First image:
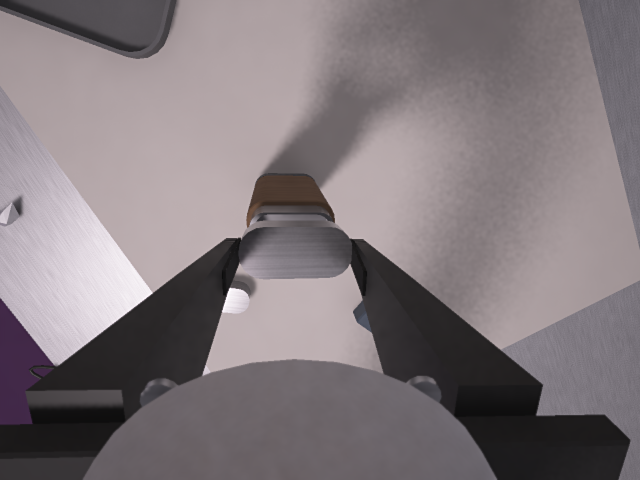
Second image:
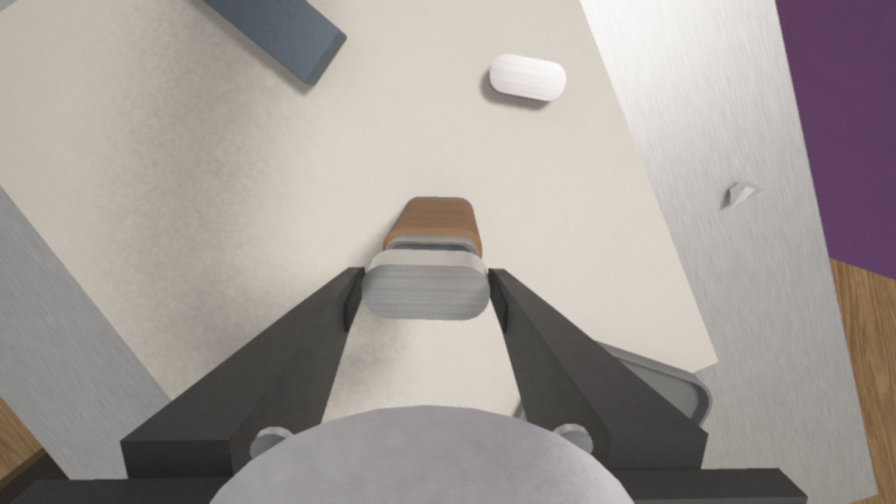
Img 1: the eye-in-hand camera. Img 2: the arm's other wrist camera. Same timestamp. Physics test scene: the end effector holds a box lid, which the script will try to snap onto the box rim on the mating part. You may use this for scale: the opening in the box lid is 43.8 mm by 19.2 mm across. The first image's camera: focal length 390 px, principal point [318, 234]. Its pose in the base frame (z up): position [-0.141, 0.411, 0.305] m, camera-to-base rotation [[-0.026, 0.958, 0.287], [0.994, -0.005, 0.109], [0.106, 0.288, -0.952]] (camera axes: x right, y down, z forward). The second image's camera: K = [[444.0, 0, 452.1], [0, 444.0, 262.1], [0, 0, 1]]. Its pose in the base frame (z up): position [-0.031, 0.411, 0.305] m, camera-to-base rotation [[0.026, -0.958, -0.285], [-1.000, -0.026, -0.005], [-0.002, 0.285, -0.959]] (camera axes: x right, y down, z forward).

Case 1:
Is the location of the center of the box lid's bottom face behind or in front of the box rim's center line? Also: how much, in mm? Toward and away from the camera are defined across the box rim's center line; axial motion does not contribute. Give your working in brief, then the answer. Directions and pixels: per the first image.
The first image: leading end at [294, 244], box rim at [292, 229]
The second image: leading end at [428, 275], box rim at [430, 261]
Let g be the gap along the axis, d the offset away from the first image's camera, and s the offset to the right in the first image
s ≈ -0.2 mm
In the first image it looks 6.6 mm out along the axis: 0.28 g + 0.96 d = 6.6
In the second image it looks 5.8 mm out along the axis: 0.29 g - 0.91 d + 0.29 s = 5.8
Solving: g = 21.8 mm, d = 0.5 mm
Final answer: Behind, 0.5 mm
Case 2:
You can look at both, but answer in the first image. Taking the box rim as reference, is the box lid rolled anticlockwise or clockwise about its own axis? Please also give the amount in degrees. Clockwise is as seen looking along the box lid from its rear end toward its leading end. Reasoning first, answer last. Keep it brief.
Across its leading end, its midline runs from [241, 244] to [345, 243]
Matched to the box rim, that would run from [241, 244] to [345, 243]
So it's rolled about 0°
Final answer: 0°
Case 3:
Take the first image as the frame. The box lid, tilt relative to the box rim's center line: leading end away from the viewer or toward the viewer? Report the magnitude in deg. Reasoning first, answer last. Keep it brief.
If it were straight, the box lid would be seen about 18° from end-on
It's seen about 14° from end-on
Its rear end leans 18 - 14 = 4° toward the viewer, so its leading end points away from the viewer
Final answer: Away, 4°
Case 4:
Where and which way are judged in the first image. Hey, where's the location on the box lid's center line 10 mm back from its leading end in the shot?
[295, 249]
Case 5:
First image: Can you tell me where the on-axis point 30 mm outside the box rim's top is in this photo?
[295, 249]
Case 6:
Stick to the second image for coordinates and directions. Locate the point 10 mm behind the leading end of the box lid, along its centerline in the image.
[426, 286]
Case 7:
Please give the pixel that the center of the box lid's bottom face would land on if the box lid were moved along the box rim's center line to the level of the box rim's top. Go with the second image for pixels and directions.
[431, 260]
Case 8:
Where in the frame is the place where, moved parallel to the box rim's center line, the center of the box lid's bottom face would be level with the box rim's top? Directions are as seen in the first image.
[292, 230]
